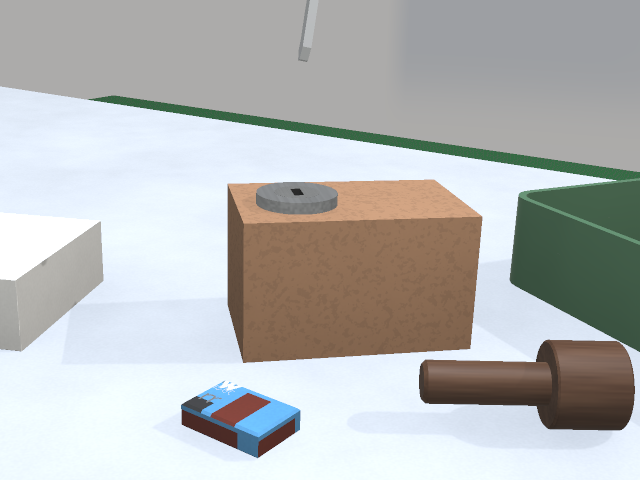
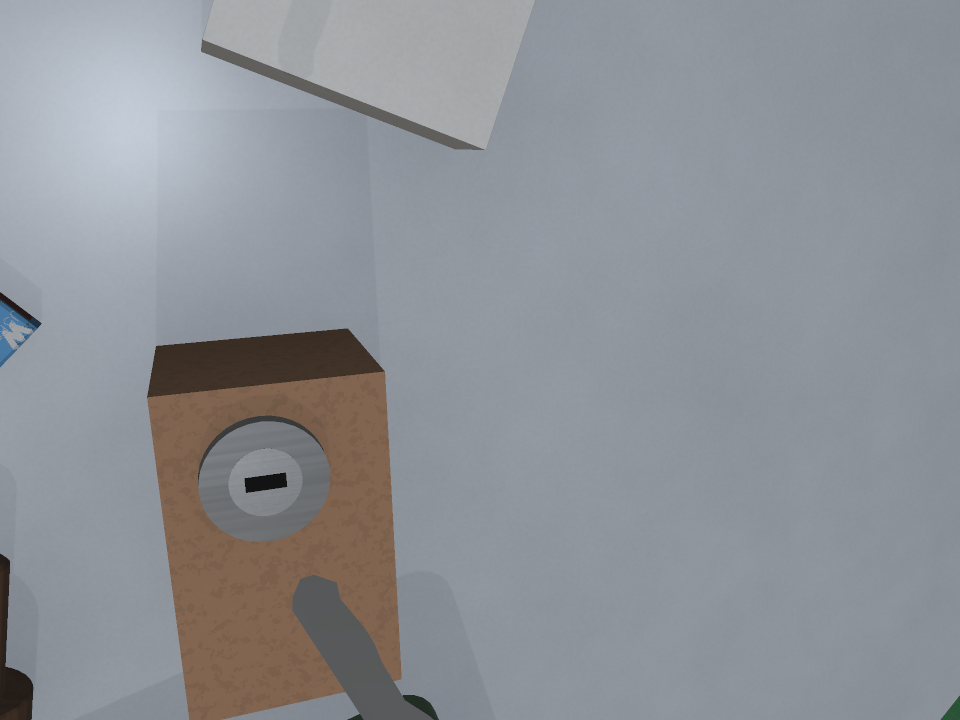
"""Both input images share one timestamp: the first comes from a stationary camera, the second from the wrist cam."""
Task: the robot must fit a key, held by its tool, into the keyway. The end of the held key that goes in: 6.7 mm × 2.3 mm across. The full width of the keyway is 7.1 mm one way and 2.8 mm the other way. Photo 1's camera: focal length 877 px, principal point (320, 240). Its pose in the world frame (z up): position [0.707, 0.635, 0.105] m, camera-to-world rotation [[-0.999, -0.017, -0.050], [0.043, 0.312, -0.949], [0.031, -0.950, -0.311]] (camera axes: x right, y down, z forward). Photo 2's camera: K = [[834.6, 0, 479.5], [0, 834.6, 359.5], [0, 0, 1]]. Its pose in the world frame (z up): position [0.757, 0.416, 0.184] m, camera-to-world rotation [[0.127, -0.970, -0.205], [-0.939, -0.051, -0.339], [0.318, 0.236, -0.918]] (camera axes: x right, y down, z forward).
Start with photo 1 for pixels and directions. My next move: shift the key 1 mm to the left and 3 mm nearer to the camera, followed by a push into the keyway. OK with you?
Not yet. Swing the key's back end 7° to the left and 17° nearer to the camera, pivoting on its tip. Then make that move, and guide it straight in.
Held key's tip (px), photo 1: (303, 60)
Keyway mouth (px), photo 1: (297, 192)
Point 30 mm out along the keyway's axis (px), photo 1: (299, 83)
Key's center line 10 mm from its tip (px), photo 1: (308, 23)
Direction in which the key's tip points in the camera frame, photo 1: [-0.15, 0.99, 0.01]
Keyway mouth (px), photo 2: (266, 482)
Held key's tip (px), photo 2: (307, 583)
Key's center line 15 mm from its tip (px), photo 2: (355, 652)
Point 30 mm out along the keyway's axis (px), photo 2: (283, 560)
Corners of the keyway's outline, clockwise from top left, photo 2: (244, 478), (285, 472), (287, 486), (245, 492)
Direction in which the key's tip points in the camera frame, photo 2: [-0.56, -0.37, 0.74]
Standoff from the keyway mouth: 36 mm
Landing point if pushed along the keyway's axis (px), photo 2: (281, 486)
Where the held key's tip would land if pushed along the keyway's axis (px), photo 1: (299, 189)
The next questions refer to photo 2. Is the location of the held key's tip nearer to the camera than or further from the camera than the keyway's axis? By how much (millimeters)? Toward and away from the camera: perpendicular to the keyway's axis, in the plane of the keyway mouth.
2 mm further
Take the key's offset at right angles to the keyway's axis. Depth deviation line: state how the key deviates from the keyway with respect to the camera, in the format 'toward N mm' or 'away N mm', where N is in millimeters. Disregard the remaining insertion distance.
away 2 mm
